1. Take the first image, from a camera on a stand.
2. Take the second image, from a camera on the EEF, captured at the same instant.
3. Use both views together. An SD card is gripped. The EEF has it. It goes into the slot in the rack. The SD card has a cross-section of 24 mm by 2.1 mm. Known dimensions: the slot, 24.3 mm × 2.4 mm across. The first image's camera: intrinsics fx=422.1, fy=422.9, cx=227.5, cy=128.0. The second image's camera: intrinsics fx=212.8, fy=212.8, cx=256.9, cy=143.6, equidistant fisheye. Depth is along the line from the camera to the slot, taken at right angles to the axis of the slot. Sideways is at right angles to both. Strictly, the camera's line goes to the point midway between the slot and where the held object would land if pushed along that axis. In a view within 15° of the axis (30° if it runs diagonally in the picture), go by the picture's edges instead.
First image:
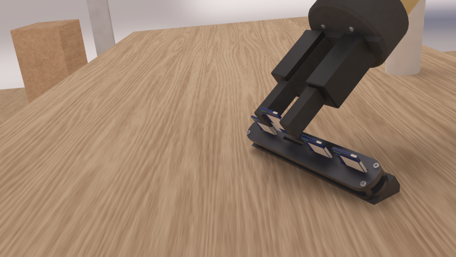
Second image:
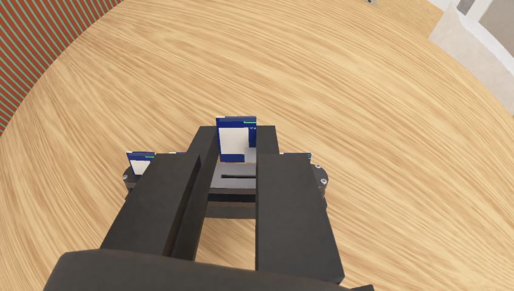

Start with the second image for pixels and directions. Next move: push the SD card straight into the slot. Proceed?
Yes. It's lined up and straight, so push it straight in.
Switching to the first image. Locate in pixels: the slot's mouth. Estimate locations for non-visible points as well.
[292, 140]
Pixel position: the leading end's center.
[286, 132]
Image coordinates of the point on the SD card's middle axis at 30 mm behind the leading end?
[269, 111]
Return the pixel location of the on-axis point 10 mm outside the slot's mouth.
[287, 134]
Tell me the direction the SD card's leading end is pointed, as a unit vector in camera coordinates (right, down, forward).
[0.56, 0.60, 0.57]
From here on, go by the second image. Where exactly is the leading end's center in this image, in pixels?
[238, 161]
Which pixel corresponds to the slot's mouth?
[239, 176]
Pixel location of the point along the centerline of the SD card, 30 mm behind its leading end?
[236, 119]
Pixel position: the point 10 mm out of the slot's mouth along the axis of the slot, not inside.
[238, 165]
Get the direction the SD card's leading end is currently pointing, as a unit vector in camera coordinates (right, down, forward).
[0.00, 0.86, 0.50]
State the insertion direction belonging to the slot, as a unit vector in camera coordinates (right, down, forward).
[0.00, 0.86, 0.51]
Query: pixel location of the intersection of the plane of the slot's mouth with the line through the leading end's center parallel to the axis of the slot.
[239, 176]
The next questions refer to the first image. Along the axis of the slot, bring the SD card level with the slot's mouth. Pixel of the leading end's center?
[292, 140]
